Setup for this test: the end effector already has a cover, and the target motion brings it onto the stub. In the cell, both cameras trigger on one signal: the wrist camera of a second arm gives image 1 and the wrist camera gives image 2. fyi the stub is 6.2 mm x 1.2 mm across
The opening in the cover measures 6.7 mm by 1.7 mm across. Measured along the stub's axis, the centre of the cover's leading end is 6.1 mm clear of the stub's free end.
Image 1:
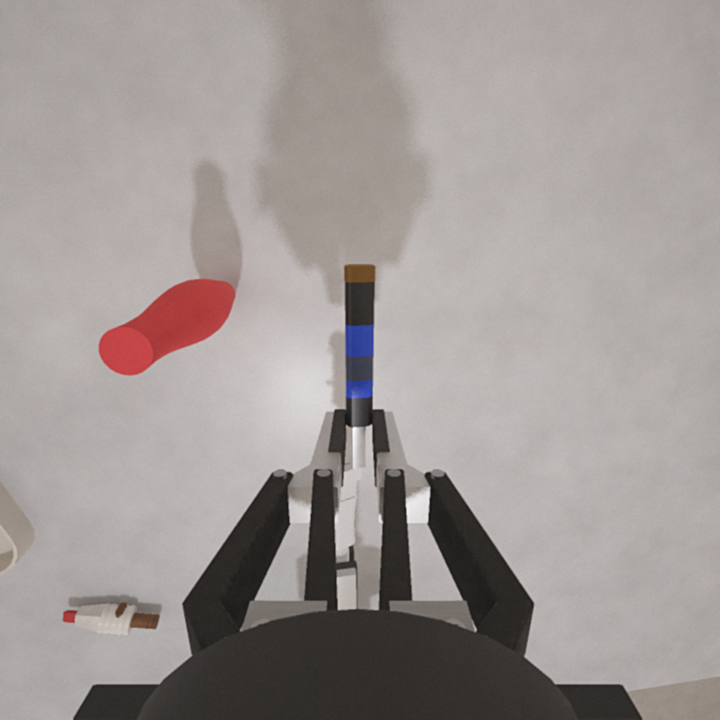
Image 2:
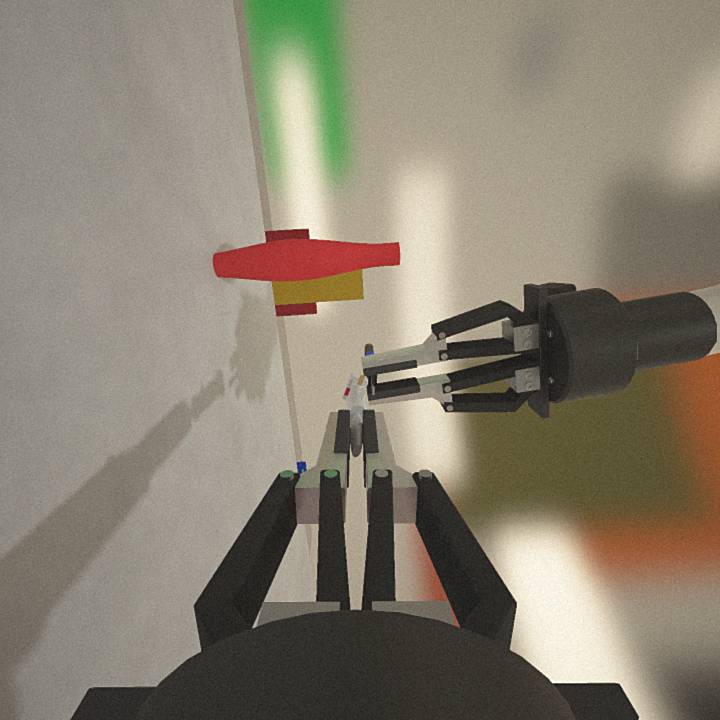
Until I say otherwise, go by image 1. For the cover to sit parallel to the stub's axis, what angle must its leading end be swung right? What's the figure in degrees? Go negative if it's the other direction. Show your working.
Leading end at (344, 464)
50 mm back along its center line: (342, 540)
If it were straight, that would be at (345, 539)
The difference has a component of 2.6 px left
At about 1.75 px/mm, that's 2.6 / 1.75 = 1.5 mm
Its tail end leans asin(1.5 / 50) = 2° that way, so its leading end points right
=> -2

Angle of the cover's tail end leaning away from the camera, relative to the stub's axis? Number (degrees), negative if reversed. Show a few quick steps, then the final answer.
Leading end at (344, 464)
50 mm back along its center line: (342, 540)
If it were straight, that would be at (345, 539)
The difference has a component of 1.2 px toward the camera
At about 1.35 px/mm, that's 1.2 / 1.35 = 0.9 mm
Its tail end leans asin(0.9 / 50) = 1° that way, so its leading end points away from the camera
=> -1

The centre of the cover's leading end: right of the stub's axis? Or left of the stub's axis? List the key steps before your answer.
Leading end at (344, 464), stub at (358, 467)
Gap along the axis ≈ 6.1 mm
Pushed straight on, it lands at (344, 454)
Its miss has a component of 14.7 px left
Scale that way ≈ 1.96 px/mm
Offset = 14.7 / 1.96 = 7.5 mm
=> Left

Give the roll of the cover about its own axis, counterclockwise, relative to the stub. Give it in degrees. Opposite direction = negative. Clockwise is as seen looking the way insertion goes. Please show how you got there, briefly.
Across its leading end, its midline runs from (330, 469) to (357, 460)
Matched to the stub, that would run from (328, 465) to (359, 463)
So it's rolled about 22° clockwise
=> -22

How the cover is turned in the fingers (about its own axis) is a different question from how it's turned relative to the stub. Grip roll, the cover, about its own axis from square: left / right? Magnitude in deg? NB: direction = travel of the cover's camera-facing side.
22 degrees right

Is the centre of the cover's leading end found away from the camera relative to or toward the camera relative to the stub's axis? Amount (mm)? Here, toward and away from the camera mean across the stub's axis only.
11.2 mm away

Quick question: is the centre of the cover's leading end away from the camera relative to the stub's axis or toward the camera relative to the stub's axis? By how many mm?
11.2 mm away

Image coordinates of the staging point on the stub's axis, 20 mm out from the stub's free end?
(358, 500)

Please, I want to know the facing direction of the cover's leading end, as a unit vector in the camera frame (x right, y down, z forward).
[0.03, -0.95, -0.31]

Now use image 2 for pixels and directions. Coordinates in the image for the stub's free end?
(373, 390)

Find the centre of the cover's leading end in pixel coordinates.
(355, 386)

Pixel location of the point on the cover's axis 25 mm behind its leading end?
(355, 400)

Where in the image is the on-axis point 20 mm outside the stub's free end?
(374, 403)

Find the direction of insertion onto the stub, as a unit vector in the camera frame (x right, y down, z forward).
[-0.01, -0.30, 0.95]

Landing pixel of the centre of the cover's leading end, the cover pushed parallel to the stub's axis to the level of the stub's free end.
(355, 382)
